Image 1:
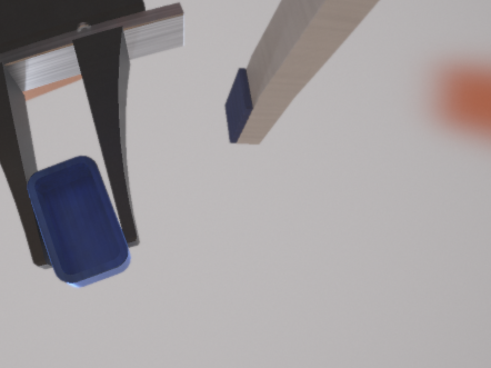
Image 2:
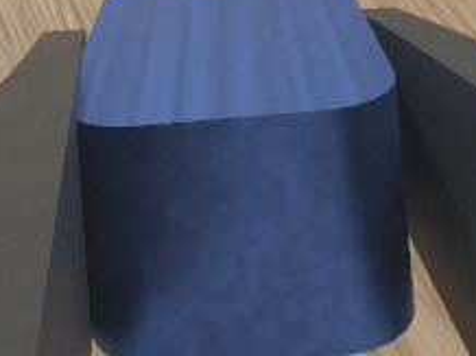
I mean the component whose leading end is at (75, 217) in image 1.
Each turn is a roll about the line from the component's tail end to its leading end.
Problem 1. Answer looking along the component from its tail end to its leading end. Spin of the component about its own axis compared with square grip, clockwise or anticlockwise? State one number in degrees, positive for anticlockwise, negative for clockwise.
-6
